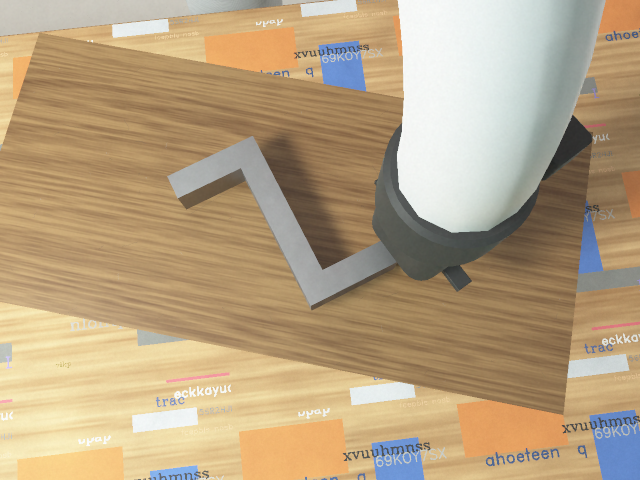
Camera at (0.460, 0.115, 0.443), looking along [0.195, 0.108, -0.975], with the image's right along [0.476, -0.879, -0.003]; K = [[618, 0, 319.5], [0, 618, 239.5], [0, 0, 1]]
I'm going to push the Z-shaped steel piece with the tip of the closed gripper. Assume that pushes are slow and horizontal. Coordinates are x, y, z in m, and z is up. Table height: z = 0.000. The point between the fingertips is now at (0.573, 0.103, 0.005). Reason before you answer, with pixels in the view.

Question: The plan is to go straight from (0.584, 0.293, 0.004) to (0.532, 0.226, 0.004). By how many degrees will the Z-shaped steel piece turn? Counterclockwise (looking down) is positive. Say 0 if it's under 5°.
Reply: Center of mass: (282, 223)
Path: (193, 120) to (235, 218)
Looking along the push, its line passes 0.030 m right of the center of mass.
Pushing on the right turns it counterclockwise.
Answer: 16
